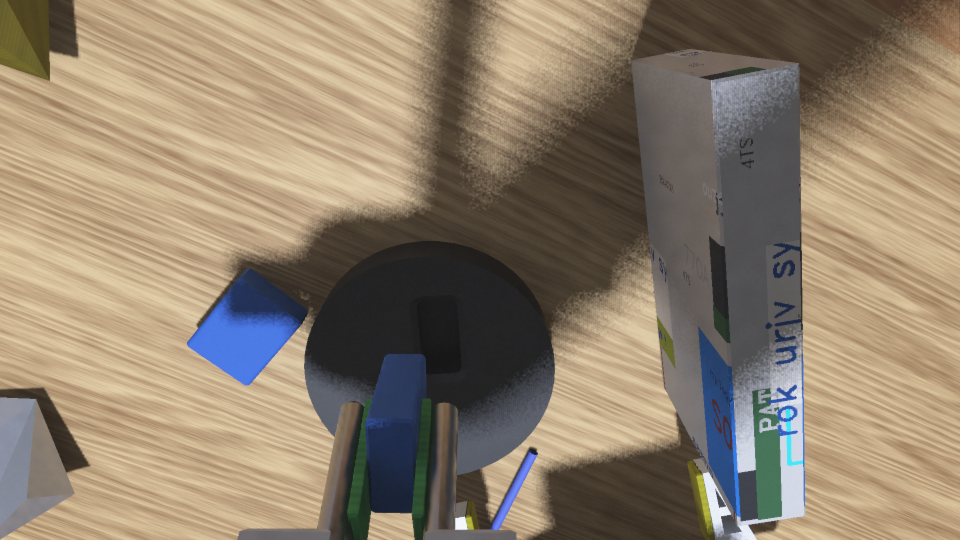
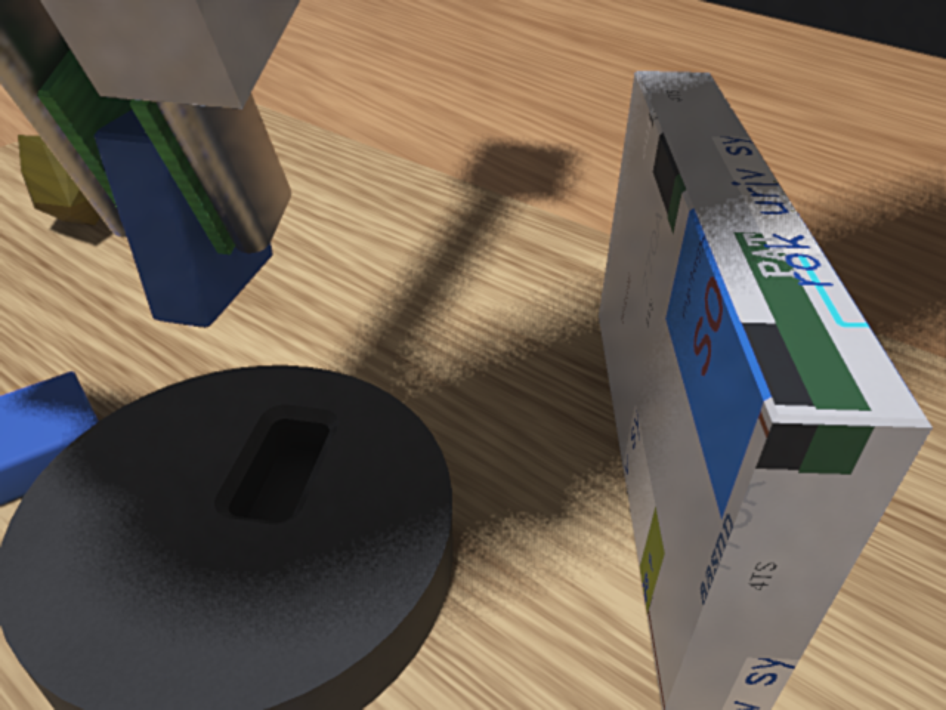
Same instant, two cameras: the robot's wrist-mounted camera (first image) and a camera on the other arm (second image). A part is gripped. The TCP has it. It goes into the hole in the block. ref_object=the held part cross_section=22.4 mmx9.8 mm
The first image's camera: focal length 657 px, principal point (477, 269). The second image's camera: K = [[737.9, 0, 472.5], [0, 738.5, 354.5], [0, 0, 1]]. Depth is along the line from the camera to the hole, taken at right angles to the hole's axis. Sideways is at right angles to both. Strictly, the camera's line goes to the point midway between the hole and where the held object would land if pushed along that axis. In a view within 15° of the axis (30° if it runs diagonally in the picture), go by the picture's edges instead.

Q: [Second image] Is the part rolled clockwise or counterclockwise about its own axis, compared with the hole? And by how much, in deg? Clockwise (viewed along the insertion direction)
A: clockwise, 4°
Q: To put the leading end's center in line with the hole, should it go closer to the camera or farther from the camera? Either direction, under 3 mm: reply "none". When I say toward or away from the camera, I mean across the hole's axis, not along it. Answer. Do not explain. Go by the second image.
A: closer
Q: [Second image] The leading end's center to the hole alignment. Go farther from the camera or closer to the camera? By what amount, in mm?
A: closer, 6 mm
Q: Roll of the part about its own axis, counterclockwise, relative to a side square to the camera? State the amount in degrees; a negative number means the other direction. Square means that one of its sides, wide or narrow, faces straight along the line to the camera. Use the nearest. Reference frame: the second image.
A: -35
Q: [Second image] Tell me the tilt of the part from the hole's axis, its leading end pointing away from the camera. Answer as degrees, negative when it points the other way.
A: -1
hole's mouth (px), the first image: (439, 340)
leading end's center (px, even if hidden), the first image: (406, 394)
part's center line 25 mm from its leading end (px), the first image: (393, 457)
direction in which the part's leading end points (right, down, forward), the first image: [0.00, -0.33, 0.94]
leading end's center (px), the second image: (217, 286)
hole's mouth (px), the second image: (280, 459)
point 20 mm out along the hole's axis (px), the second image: (261, 377)
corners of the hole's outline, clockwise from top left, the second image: (274, 410), (331, 417), (287, 516), (221, 507)
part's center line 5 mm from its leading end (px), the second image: (210, 259)
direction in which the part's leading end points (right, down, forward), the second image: [0.00, 0.79, 0.62]
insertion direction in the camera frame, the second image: [-0.01, 0.77, 0.63]
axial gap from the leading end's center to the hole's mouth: 35 mm
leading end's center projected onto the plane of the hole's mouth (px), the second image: (256, 441)
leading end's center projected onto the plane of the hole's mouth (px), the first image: (417, 330)
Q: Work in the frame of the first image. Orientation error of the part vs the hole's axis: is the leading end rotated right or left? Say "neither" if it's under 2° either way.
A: neither
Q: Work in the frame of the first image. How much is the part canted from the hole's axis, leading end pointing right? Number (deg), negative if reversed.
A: 1
